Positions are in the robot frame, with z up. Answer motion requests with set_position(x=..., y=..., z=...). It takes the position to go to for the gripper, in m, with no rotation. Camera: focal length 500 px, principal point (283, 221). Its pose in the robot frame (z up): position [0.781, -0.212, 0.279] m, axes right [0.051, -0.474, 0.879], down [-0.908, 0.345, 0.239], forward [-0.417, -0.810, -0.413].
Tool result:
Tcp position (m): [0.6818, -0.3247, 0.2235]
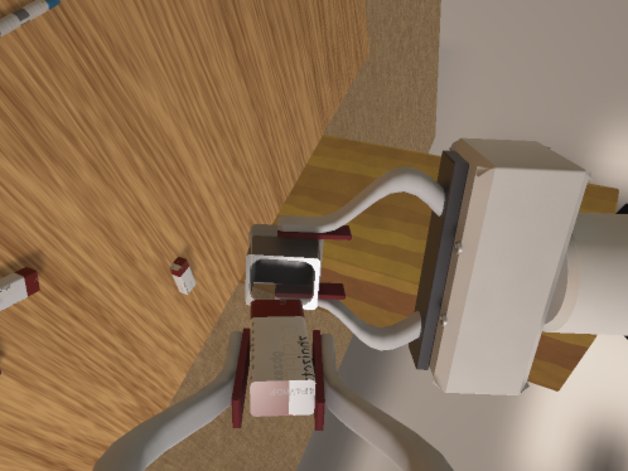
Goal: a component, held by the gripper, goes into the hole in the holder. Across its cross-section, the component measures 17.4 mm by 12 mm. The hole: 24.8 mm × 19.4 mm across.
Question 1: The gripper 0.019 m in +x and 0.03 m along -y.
set_position(x=0.7008, y=-0.3547, z=0.2235)
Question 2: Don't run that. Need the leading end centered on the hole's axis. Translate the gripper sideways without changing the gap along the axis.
set_position(x=0.6765, y=-0.3248, z=0.2239)
